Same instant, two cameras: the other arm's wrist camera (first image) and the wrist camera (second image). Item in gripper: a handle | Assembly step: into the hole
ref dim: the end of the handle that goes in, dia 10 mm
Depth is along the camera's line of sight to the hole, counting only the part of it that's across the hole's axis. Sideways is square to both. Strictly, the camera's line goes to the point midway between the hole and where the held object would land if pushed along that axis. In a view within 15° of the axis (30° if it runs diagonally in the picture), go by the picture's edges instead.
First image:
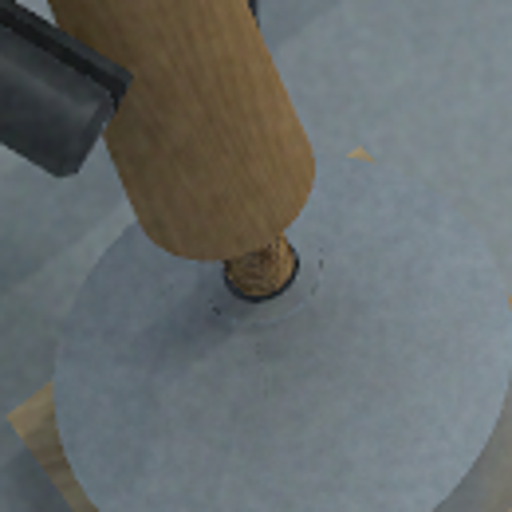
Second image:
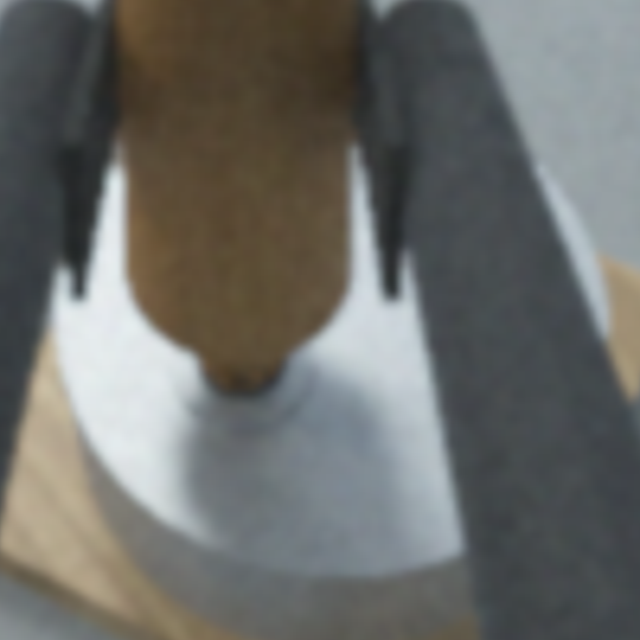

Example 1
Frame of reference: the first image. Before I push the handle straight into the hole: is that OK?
Yes. It's lined up and straight, so guide it straight in.
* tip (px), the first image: [261, 266]
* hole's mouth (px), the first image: [260, 268]
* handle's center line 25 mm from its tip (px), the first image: [218, 169]
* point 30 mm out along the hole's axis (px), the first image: [207, 150]
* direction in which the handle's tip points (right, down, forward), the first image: [0.02, 0.49, 0.87]
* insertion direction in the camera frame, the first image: [0.02, 0.49, 0.87]
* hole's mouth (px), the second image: [241, 355]
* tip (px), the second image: [239, 354]
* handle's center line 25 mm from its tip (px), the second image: [238, 246]
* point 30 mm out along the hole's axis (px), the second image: [240, 223]
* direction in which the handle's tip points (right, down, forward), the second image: [0.00, 0.64, 0.76]
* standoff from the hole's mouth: 0 mm
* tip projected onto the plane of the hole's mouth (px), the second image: [239, 354]
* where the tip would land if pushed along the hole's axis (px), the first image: [261, 266]
